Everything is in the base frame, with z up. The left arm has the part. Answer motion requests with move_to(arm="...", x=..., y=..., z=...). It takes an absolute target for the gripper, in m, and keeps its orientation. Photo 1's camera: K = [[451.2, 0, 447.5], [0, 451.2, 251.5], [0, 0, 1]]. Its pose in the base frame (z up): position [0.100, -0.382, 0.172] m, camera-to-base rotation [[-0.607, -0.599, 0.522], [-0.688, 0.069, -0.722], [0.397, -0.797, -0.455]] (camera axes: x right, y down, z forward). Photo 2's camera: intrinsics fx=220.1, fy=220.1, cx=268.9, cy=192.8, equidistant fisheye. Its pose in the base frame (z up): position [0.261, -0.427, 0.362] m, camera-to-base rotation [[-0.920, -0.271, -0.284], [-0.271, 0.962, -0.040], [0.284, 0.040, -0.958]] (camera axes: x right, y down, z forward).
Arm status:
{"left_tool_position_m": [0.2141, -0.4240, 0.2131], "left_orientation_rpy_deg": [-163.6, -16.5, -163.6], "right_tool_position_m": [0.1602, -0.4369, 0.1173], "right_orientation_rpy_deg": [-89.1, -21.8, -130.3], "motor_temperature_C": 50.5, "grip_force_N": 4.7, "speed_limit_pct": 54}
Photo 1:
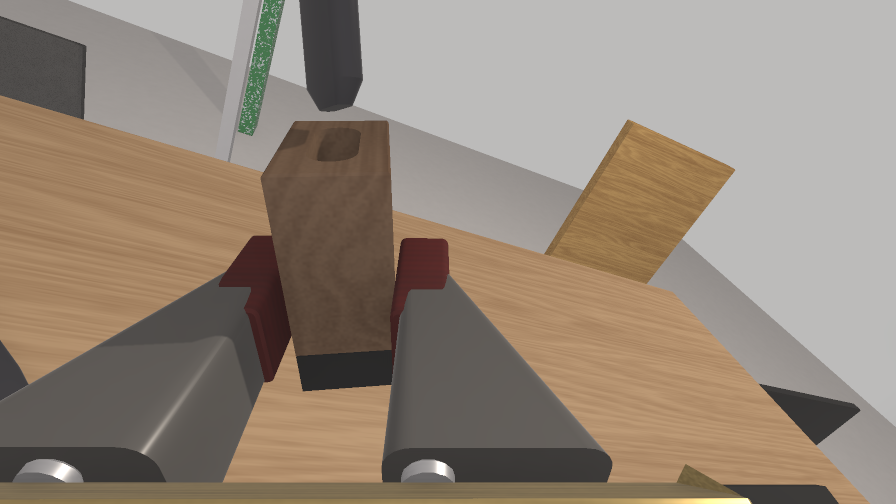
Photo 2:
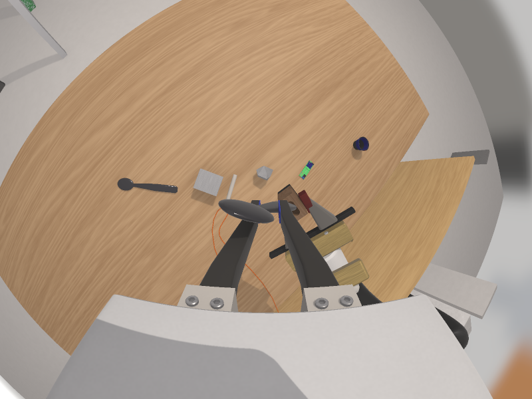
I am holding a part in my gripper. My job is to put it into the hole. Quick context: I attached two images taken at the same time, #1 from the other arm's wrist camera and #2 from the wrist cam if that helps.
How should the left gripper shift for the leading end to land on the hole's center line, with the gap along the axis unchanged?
move_to(arm="left", x=0.2089, y=-0.4205, z=0.2132)
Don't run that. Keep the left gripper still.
move_to(arm="left", x=0.2141, y=-0.4240, z=0.2131)
